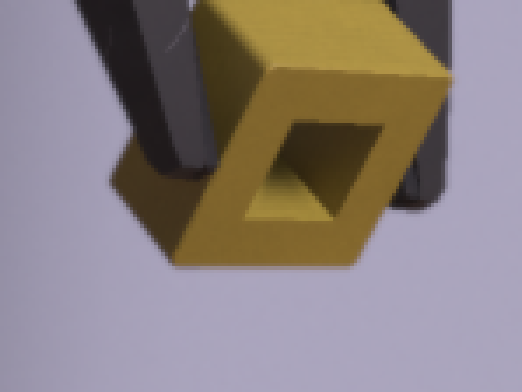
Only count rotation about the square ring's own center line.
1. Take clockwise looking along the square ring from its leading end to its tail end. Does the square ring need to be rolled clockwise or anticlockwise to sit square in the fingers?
clockwise
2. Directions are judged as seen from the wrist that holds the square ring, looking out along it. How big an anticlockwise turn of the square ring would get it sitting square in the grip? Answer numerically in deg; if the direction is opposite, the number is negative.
5
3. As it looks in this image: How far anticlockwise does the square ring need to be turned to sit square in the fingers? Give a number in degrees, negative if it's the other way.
-5
